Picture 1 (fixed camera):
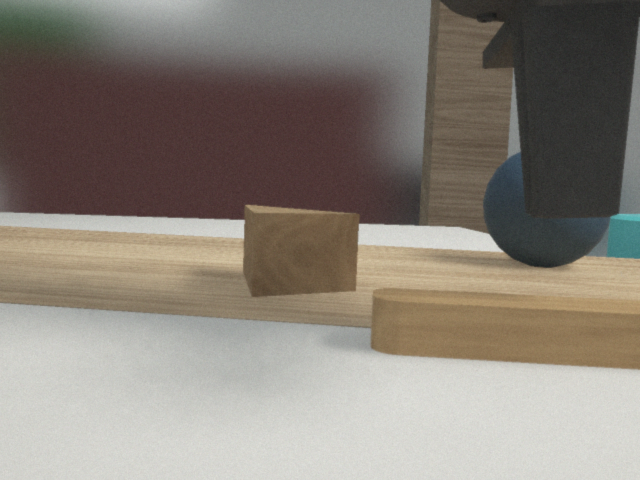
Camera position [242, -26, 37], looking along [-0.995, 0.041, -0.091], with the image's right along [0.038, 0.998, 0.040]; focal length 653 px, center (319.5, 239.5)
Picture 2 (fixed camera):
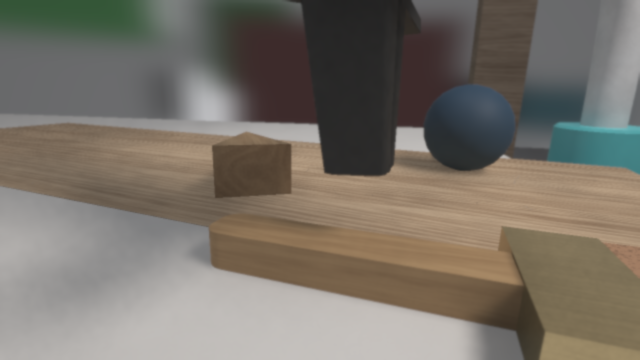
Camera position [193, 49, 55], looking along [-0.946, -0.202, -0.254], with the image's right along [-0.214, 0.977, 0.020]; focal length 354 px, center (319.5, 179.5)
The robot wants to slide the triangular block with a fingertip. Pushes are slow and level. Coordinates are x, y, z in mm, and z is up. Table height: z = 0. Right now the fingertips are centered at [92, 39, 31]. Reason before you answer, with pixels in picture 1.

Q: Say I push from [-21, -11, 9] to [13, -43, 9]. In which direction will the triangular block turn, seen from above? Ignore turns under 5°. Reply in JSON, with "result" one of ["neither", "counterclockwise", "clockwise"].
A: Center of mass: [283, 247]
Path: [328, 252] to [243, 259]
Looking along the push, its line passes 11 mm right of the center of mass.
Pushing on the right turns it counterclockwise.
Answer: {"result": "counterclockwise"}
